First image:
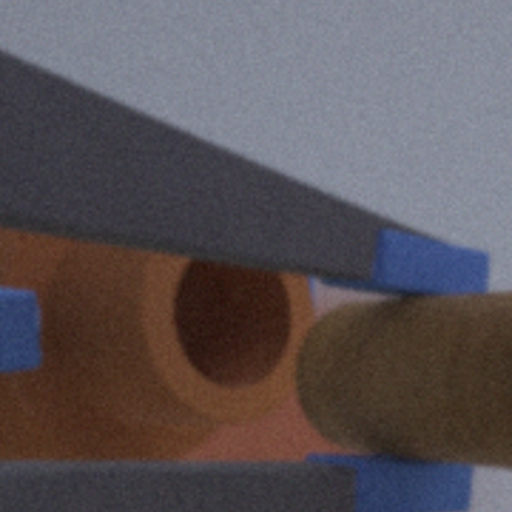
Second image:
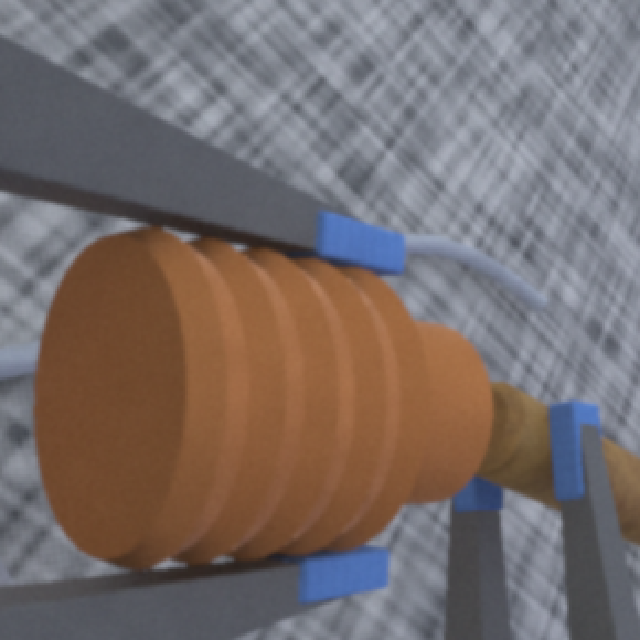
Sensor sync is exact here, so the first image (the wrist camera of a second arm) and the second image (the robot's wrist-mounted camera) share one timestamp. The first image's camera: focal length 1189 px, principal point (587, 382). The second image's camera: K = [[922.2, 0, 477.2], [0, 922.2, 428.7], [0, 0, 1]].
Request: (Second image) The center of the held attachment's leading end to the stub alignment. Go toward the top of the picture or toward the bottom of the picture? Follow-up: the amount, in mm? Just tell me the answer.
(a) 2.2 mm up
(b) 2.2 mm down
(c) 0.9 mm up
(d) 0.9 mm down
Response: a

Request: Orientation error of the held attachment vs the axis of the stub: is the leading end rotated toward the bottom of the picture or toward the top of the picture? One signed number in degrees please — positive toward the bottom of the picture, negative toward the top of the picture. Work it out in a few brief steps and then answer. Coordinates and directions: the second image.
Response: Leading end at (426, 413)
30 mm back along its center line: (254, 404)
If it were straight, that would be at (264, 335)
The difference has a component of 65.8 px toward the bottom of the picture
At about 8.02 px/mm, that's 65.8 / 8.02 = 8.2 mm
Its rear end leans asin(8.2 / 30) = 16° that way, so its leading end points toward the top of the picture
=> -16

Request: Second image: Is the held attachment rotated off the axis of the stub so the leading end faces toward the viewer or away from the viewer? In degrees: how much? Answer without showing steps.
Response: 6 degrees away

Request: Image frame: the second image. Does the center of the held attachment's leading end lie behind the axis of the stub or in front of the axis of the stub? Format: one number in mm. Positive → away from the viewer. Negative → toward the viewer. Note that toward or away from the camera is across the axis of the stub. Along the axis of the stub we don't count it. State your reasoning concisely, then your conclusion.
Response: The second image: leading end at (426, 413), stub at (478, 423)
The first image: leading end at (235, 315), stub at (355, 375)
Let g be the gap along the axis, d the offset away from the second image's camera, and s the offset downward in the second image
s ≈ 2.2 mm
In the second image it looks 7.5 mm out along the axis: 0.71 g + 0.7 d - 0.01 s = 7.5
In the first image it looks -6.9 mm across the axis (down is positive): 0.9 d + 0.43 s = -6.9
Solving: g = 19.2 mm, d = -8.7 mm
=> -8.7
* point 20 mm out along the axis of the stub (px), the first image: (275, 373)
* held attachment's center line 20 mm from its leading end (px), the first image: (131, 321)
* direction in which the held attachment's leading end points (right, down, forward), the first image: [0.84, -0.01, -0.54]
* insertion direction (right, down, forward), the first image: [0.65, 0.02, -0.76]
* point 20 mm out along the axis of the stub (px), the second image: (396, 382)
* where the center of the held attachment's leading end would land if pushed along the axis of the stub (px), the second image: (506, 451)
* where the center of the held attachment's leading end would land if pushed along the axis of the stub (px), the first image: (309, 310)
